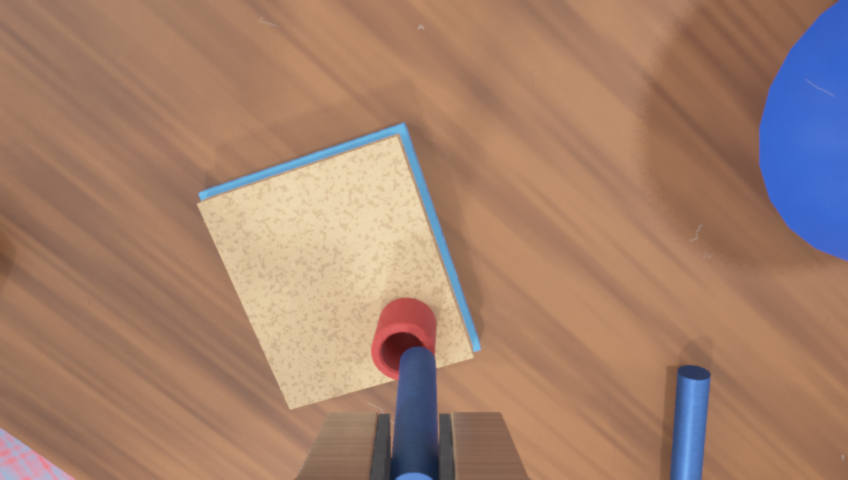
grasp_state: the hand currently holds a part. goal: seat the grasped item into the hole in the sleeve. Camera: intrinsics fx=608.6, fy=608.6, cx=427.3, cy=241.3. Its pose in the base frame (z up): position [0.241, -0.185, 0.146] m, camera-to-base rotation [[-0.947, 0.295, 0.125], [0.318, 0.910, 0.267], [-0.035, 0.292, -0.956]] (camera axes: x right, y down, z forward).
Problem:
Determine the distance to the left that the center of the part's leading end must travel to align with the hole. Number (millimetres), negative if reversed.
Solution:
3.6

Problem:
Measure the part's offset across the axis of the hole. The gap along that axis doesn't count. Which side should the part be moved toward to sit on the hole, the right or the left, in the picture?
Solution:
left

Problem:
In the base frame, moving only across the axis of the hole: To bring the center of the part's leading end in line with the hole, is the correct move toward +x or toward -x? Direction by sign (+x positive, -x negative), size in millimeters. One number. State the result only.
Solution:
2.9

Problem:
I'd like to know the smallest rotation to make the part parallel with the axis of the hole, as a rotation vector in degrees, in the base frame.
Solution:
[1, 2, 0]

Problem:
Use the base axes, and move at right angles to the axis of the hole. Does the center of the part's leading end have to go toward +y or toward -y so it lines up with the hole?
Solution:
-y

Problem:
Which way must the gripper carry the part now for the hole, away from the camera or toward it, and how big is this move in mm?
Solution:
Toward the camera, 0.8 mm.

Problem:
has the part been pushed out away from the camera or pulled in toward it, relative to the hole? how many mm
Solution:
pushed out away from the camera, 0.8 mm

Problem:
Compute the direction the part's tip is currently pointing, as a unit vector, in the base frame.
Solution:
[0.03, -0.01, -1.00]

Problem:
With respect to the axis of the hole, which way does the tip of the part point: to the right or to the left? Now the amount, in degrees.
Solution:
Left, 2°

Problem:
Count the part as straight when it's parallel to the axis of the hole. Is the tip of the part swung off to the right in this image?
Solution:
No.

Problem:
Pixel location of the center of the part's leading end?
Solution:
(418, 363)

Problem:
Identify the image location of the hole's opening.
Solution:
(402, 353)

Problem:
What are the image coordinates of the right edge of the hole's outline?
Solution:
(424, 356)

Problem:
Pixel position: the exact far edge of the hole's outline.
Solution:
(400, 372)

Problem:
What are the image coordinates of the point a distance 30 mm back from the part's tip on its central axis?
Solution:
(415, 448)

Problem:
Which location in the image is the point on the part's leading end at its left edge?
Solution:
(399, 361)

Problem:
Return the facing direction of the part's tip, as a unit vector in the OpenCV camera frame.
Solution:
[0.00, -0.30, 0.96]

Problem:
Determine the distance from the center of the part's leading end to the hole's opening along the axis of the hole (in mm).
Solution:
2.2 mm

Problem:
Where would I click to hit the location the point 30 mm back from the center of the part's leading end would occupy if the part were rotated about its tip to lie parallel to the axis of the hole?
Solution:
(409, 448)

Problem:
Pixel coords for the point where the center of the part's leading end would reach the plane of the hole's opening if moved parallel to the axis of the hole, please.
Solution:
(418, 358)
